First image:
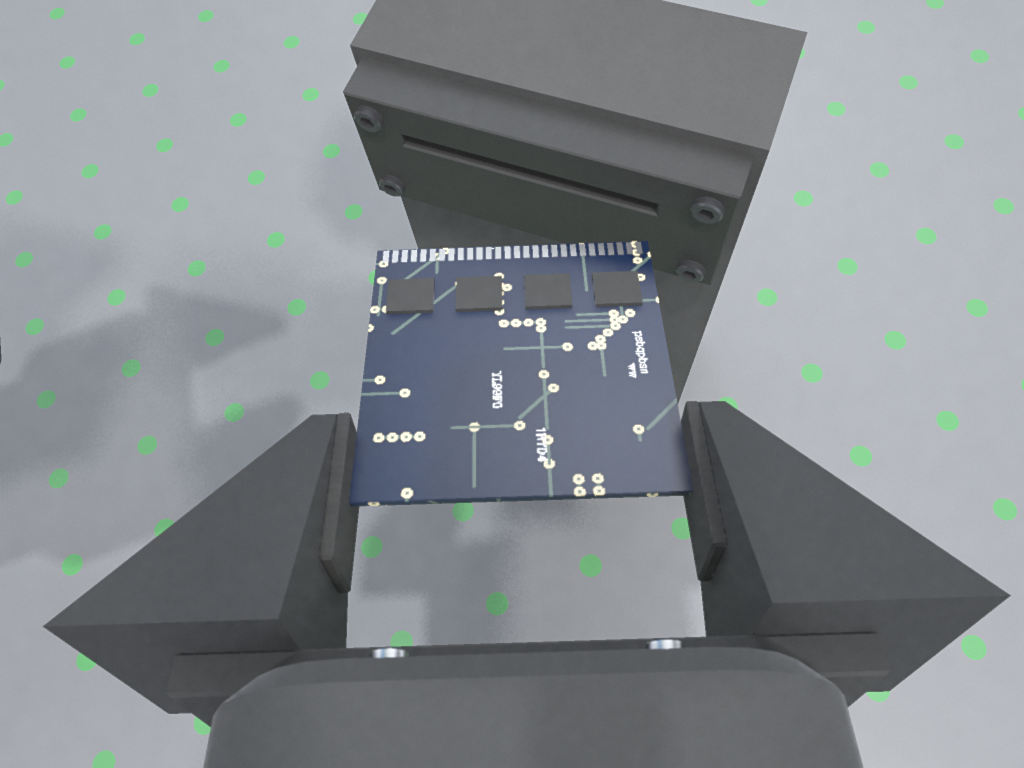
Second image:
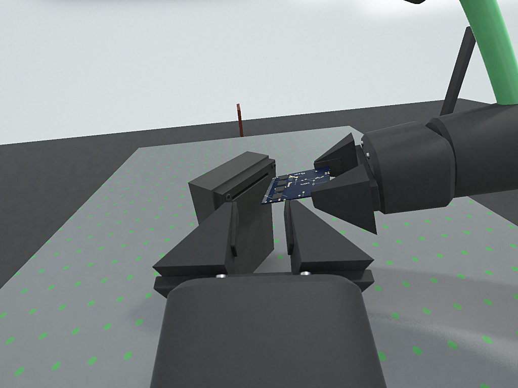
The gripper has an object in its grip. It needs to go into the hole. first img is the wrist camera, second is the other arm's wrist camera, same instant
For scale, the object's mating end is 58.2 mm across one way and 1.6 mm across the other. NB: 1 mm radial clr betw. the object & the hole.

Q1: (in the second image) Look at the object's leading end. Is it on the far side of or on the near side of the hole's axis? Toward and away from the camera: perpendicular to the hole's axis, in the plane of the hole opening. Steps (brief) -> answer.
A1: The second image: leading end at (267, 189), hole at (251, 185)
The first image: leading end at (512, 247), hole at (524, 173)
Let g be the gap along the axis, d the offset away from the second image's camera, and s the offset downward in the second image
s ≈ -0.2 mm
In the second image it looks 16.6 mm out along the axis: 0.82 g + 0.57 d = 16.6
In the first image it looks 4.0 mm across the axis (right is positive): 0.95 d - 0.3 s = 4.0
Solving: g = 17.4 mm, d = 4.1 mm
=> Far side

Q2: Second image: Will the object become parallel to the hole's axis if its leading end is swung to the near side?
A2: No
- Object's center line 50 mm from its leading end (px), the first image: (519, 443)
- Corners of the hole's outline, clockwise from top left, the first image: (400, 135), (657, 204), (655, 214), (403, 145)
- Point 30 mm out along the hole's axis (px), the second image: (276, 192)
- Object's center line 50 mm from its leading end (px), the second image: (317, 180)
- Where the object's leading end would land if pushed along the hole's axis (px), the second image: (254, 185)
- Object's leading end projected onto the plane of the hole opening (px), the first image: (540, 184)

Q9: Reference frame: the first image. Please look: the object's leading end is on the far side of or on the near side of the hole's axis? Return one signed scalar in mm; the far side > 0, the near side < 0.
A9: 1.2

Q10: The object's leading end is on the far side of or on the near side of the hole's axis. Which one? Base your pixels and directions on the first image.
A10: Far side

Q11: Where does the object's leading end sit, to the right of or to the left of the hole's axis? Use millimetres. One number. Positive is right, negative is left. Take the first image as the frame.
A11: 4.0
